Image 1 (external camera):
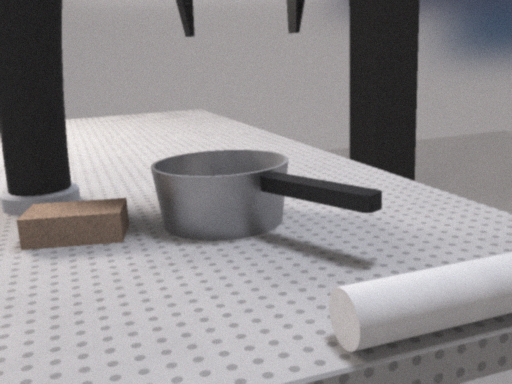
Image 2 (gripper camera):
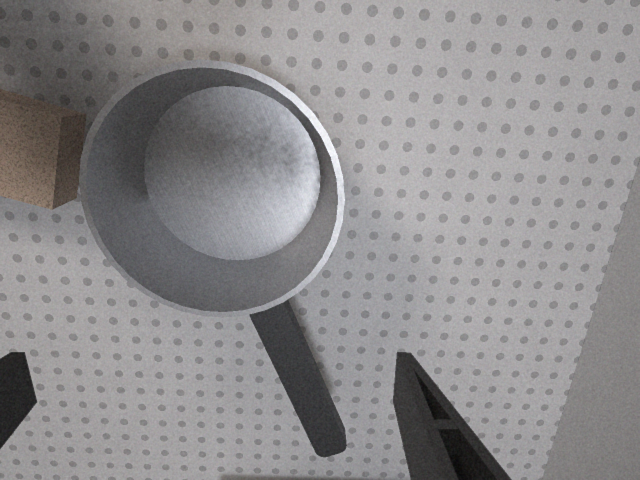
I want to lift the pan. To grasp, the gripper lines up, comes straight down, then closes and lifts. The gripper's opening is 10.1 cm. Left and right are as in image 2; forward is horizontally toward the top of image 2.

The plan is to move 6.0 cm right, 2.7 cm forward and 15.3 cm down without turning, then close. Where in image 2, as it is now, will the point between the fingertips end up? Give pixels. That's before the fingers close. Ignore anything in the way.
[367, 175]

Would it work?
Yes.
